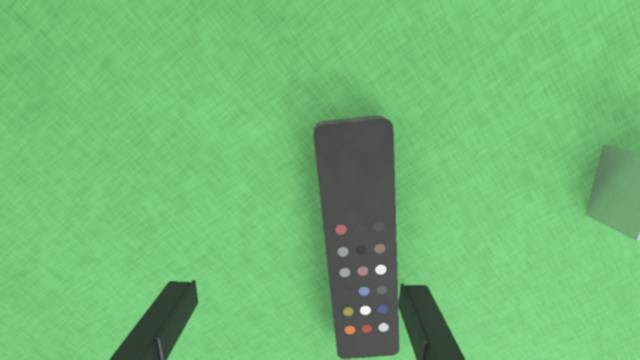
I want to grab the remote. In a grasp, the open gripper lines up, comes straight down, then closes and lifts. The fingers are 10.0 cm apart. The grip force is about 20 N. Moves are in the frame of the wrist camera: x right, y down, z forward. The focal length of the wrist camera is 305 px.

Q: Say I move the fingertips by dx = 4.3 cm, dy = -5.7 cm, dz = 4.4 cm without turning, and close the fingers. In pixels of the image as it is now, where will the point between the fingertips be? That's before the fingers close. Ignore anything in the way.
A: [371, 178]

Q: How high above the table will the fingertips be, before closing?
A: 0.8 cm

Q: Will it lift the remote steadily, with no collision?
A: Yes.

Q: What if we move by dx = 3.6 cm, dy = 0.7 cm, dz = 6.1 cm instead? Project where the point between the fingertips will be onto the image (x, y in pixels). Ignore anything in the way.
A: [356, 270]

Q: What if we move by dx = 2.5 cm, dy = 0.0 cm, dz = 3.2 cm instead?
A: [343, 273]

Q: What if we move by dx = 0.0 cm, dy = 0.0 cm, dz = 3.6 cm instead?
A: [302, 271]

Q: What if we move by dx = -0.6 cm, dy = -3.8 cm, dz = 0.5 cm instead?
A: [286, 215]
